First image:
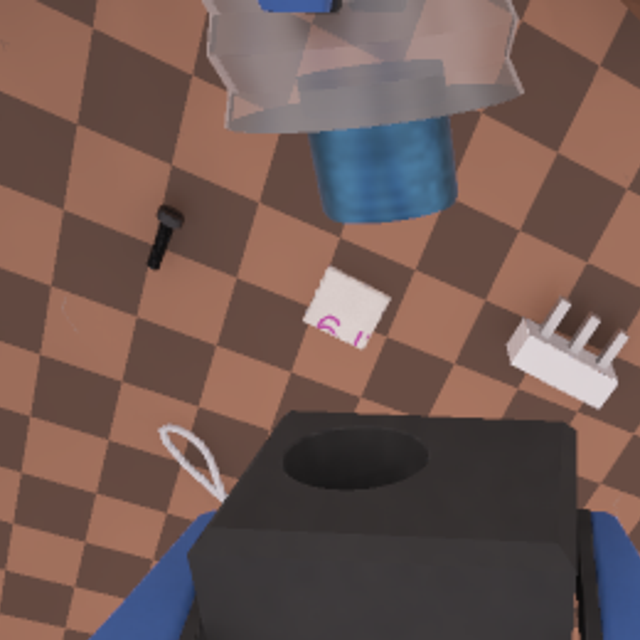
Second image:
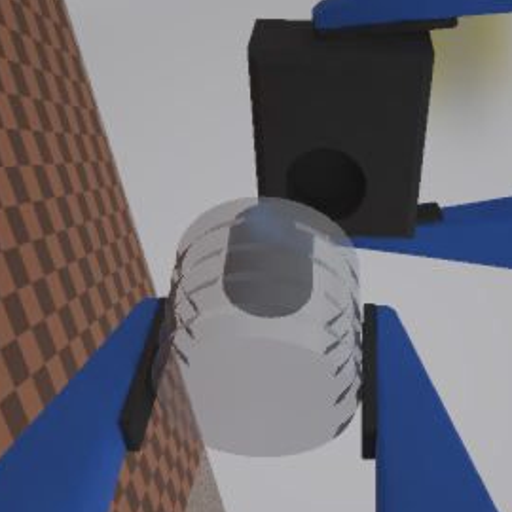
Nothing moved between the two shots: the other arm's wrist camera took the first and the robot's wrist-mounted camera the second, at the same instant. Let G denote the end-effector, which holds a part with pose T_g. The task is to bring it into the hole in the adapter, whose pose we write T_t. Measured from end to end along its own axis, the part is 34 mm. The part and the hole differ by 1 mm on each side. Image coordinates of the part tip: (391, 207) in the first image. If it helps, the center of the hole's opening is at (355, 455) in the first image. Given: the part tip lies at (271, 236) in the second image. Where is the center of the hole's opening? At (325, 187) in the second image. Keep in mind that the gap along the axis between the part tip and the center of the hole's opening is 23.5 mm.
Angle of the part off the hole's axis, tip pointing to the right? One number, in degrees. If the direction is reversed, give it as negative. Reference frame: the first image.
6
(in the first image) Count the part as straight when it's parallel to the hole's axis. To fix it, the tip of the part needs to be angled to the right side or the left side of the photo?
It needs to be angled to the left side.
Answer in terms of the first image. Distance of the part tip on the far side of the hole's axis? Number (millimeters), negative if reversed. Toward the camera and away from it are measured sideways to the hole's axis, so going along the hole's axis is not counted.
7.0
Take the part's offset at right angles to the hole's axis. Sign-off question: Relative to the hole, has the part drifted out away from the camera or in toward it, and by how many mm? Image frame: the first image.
Out away from the camera, 7.0 mm
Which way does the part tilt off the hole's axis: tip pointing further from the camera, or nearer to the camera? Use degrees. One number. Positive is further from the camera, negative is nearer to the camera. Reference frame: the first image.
0
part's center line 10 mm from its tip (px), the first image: (373, 93)
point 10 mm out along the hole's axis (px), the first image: (347, 365)
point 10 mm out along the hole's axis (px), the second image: (323, 215)
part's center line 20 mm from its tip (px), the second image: (264, 325)
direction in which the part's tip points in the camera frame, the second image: [-0.02, -0.78, 0.62]
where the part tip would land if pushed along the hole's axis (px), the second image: (282, 166)
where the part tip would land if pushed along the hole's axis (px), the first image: (404, 426)
